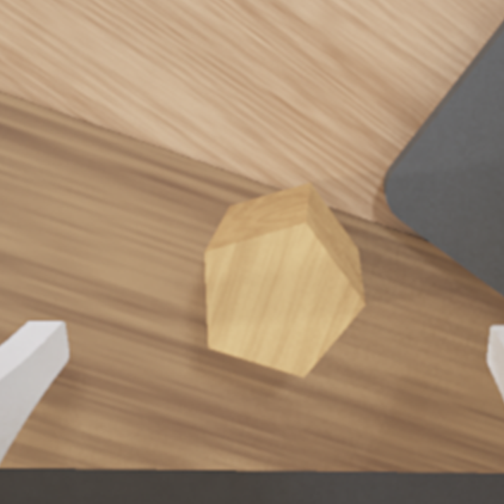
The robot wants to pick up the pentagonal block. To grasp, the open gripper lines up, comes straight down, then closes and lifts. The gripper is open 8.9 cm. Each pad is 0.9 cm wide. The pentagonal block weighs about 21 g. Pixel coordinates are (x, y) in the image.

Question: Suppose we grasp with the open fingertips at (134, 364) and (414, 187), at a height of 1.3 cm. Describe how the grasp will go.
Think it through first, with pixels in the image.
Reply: Way in: clear.
The fingers overlap it by 2.7 cm from their tips.
Width at the pads: 3.4 cm
Once gripped, the pads press on it head-on.
Weight: about 21 g
Center of mass: (283, 272), 0.3 cm horizontally from the middle of where it's gripped
The pads can hold that.
Answer: It's held firmly, and lifts cleanly.
